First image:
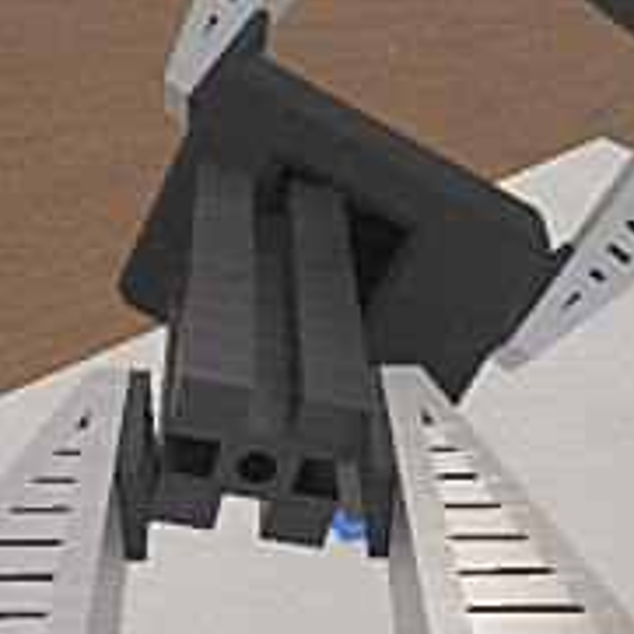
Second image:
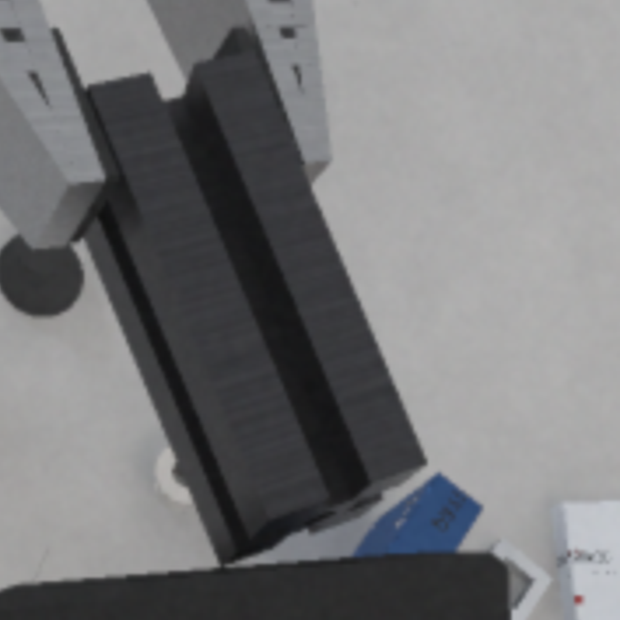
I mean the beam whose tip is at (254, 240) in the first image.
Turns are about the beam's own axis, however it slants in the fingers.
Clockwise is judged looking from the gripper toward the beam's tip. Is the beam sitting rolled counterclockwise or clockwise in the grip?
clockwise
